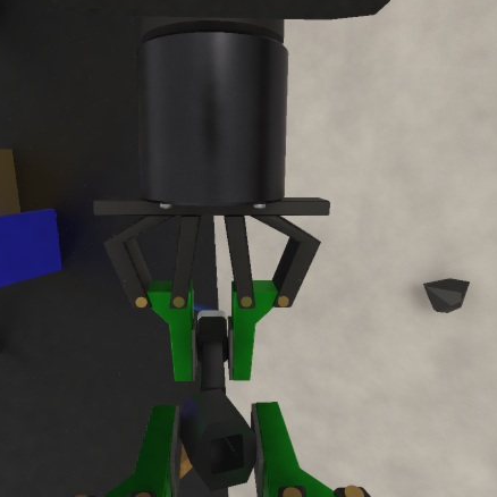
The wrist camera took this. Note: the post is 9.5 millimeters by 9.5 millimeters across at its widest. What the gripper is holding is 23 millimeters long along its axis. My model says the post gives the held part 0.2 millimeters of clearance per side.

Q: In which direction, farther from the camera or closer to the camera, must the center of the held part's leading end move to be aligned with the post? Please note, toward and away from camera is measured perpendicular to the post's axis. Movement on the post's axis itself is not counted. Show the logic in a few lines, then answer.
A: Leading end at (206, 418), post at (212, 398)
Gap along the axis ≈ 14.0 mm
Pushed straight on, it lands at (206, 391)
Its miss has a component of 6.5 px closer to the camera
Scale that way ≈ 2.29 px/mm
Offset = 6.5 / 2.29 = 2.8 mm
Answer: Farther
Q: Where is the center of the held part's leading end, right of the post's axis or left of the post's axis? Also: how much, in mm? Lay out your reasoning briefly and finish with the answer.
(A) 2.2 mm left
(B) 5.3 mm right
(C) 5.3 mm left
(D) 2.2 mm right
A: Leading end at (206, 418), post at (212, 398)
Gap along the axis ≈ 14.0 mm
Pushed straight on, it lands at (206, 391)
Its miss has a component of 6.0 px left
Scale that way ≈ 2.67 px/mm
Offset = 6.0 / 2.67 = 2.2 mm
Answer: A
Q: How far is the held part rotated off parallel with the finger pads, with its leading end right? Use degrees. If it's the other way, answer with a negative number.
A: -15
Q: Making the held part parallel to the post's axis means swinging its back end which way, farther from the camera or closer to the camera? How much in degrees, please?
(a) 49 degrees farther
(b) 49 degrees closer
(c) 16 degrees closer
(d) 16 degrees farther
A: d
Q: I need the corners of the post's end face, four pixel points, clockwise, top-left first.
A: (200, 387), (225, 387), (225, 408), (200, 409)
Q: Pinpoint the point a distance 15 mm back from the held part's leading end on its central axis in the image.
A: (219, 439)
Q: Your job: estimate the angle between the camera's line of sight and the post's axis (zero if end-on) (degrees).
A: 38
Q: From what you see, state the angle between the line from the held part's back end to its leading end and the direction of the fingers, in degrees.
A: 23
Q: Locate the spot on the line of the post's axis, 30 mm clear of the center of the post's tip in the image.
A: (213, 463)
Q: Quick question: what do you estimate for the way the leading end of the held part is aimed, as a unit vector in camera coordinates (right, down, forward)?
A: [-0.29, 0.02, 0.96]
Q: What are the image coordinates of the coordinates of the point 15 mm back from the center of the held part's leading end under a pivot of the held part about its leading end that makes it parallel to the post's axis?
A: (206, 453)
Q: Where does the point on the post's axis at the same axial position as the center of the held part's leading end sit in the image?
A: (213, 425)
